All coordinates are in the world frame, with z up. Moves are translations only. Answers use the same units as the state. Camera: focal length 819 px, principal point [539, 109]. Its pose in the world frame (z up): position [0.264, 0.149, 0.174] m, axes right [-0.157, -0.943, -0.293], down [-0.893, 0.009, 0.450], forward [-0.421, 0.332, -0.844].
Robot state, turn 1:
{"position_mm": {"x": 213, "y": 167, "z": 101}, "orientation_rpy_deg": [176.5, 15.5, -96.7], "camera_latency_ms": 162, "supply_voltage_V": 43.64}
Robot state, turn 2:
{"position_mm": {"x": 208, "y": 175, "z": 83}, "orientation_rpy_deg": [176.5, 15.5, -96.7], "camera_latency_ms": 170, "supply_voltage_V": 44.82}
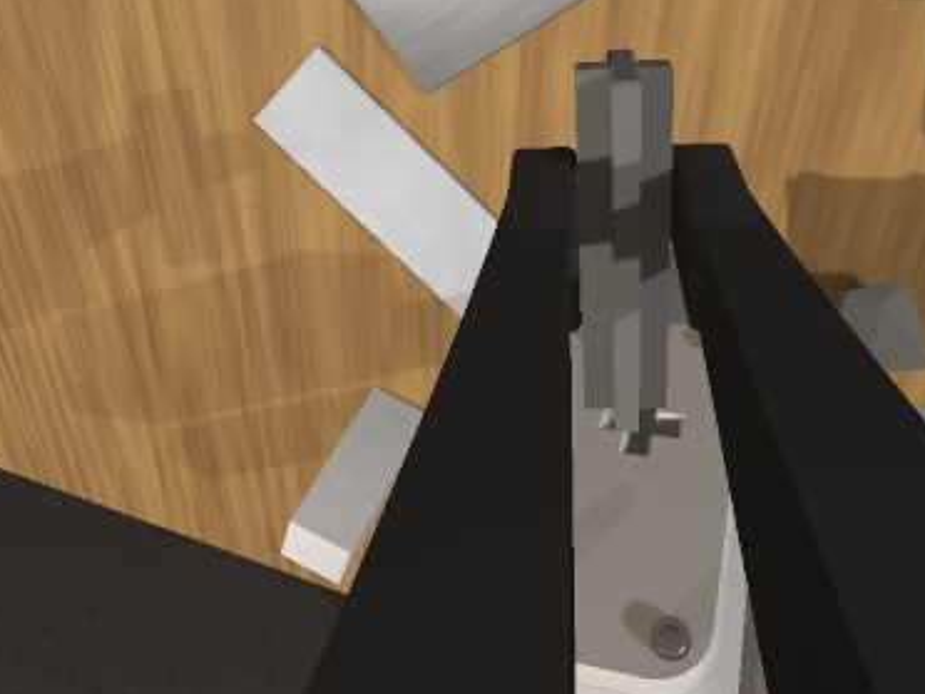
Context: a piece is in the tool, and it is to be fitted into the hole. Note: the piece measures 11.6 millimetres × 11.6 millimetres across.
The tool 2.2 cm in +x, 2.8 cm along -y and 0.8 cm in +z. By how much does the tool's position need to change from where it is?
{"x": 22, "y": -28, "z": 8}
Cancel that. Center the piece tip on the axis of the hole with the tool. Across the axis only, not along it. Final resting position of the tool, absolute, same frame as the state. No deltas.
{"x": 208, "y": 175, "z": 75}
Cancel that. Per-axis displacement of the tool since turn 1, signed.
{"x": -5, "y": 8, "z": -18}
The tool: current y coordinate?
175 mm
